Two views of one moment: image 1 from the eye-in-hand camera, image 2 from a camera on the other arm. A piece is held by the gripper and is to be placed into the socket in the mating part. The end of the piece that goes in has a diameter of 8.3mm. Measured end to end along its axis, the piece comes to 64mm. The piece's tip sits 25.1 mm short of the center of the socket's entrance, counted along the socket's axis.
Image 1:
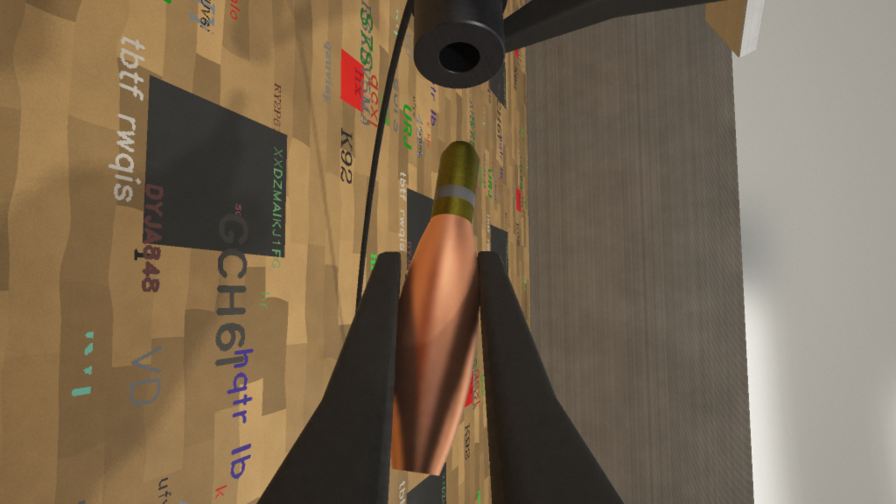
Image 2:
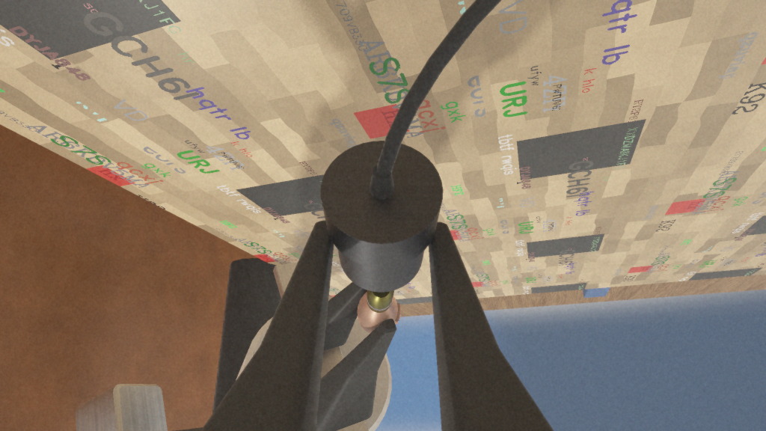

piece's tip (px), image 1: (461, 148)
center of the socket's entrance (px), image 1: (459, 58)
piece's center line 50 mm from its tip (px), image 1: (427, 386)
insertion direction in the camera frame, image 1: [-0.01, -0.91, 0.41]
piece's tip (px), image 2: (381, 288)
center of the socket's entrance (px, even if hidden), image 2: (381, 253)
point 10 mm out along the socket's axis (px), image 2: (380, 268)
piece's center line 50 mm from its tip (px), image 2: (376, 316)
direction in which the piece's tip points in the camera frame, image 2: [0.04, -0.37, -0.93]
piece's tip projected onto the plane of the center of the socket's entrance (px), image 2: (381, 253)
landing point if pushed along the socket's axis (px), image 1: (459, 58)

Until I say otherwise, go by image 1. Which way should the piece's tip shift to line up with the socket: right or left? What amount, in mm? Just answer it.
0.0 mm

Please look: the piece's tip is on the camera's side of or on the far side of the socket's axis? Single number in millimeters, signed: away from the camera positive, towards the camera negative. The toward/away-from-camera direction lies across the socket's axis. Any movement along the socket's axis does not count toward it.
0.1

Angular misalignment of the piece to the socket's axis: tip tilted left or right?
right

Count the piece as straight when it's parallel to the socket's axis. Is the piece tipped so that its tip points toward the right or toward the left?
Its tip points toward the right.

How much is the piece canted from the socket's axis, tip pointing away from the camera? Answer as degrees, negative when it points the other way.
-1.0

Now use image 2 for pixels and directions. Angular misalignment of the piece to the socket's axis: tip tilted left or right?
right

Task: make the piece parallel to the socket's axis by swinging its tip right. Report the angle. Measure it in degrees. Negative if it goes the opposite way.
-1.7
